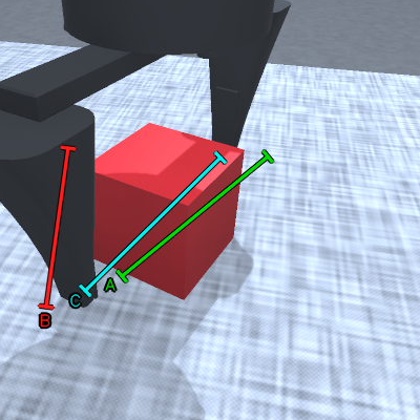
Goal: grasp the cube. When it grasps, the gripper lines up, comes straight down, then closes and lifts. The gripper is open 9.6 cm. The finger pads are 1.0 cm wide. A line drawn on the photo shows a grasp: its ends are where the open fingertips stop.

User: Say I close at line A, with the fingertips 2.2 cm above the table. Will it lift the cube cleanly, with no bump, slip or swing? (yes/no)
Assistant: yes
